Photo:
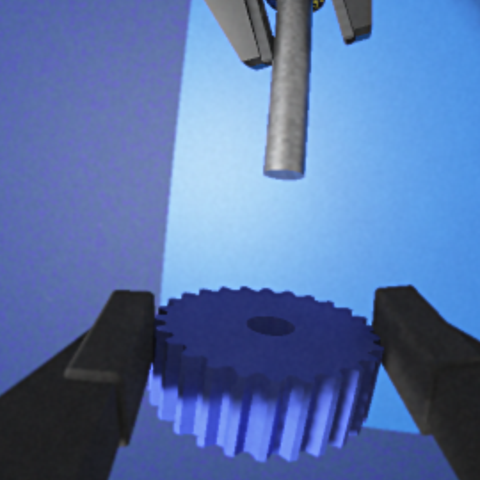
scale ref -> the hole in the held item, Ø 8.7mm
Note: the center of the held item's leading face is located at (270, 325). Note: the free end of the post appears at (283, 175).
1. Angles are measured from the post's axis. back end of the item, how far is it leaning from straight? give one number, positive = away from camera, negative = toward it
+21°
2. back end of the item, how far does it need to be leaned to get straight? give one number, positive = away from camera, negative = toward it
-21°
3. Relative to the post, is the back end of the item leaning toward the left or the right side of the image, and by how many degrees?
Toward the left side, 3 degrees
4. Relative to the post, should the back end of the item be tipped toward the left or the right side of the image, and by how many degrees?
Toward the right side, 3 degrees
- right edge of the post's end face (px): (304, 176)
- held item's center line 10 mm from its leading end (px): (262, 373)
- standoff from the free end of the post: 28 mm
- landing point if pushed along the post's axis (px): (283, 175)
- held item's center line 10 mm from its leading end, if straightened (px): (264, 379)
